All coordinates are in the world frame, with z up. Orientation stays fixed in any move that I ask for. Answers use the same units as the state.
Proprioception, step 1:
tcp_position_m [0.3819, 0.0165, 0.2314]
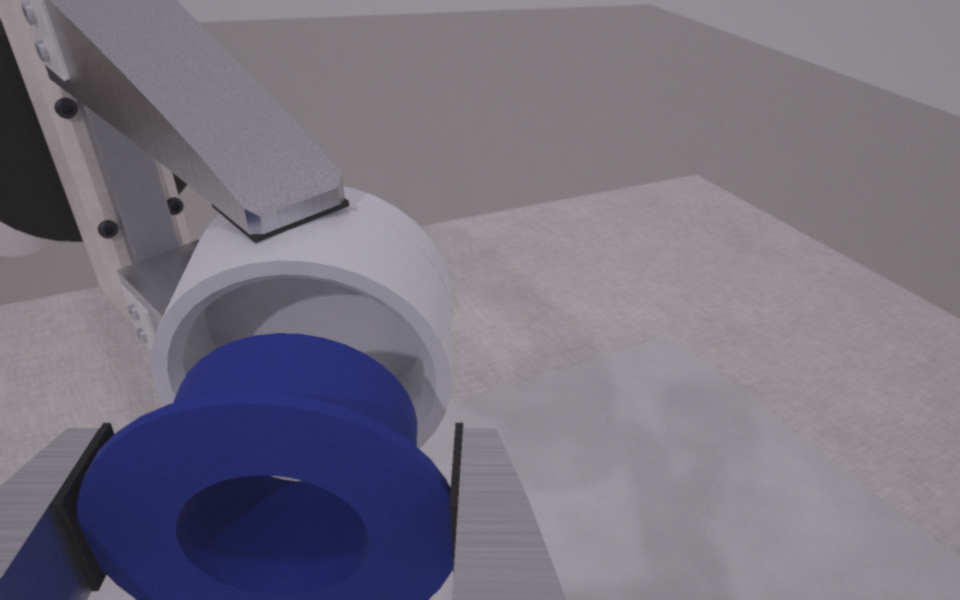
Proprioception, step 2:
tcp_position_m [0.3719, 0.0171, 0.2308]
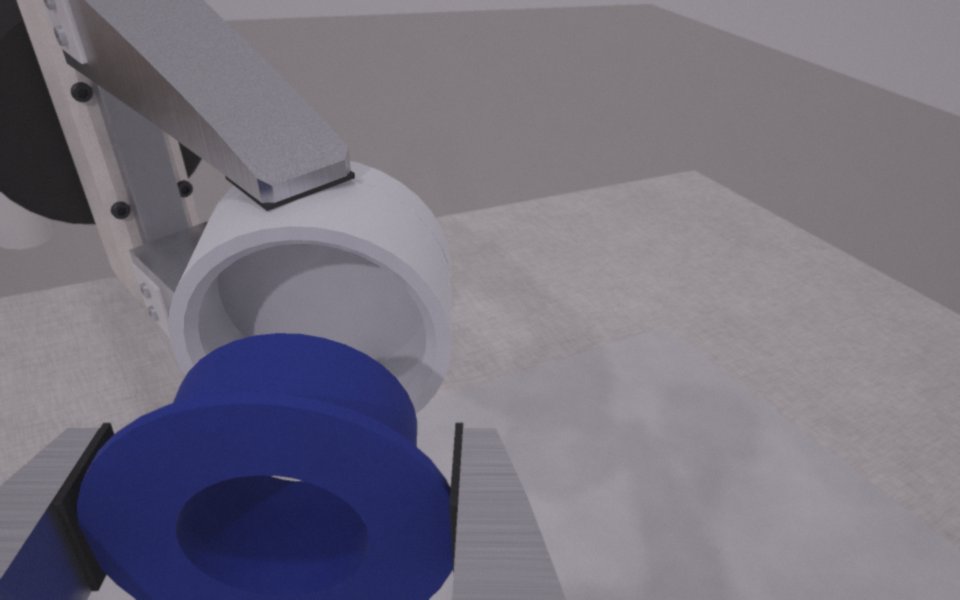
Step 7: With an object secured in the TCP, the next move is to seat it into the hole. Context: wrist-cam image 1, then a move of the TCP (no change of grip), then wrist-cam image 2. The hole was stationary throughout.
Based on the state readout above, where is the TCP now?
[0.3719, 0.0171, 0.2308]
